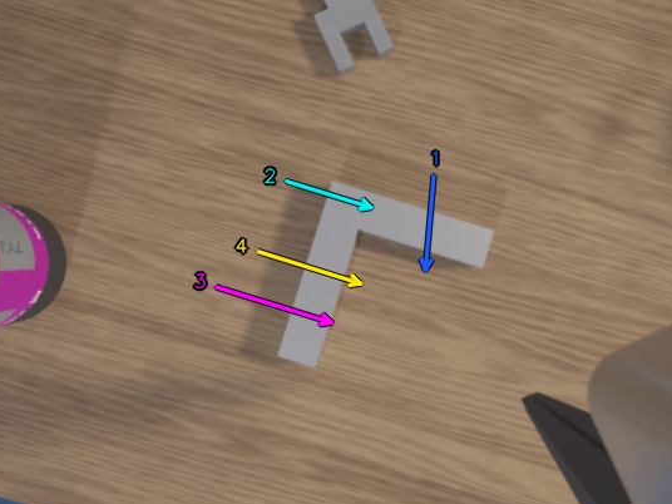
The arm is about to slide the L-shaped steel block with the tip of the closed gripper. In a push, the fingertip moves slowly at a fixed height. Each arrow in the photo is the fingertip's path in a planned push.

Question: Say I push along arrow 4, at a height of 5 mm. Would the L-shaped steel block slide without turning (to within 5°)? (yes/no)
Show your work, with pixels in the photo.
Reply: The push goes from [258, 251] to [360, 283].
In the photo, it goes mostly right.
The center of mass is at [366, 255].
The push's line passes below the center of mass.
Pushing right, below the center of mass, turns it counterclockwise.
Answer: no
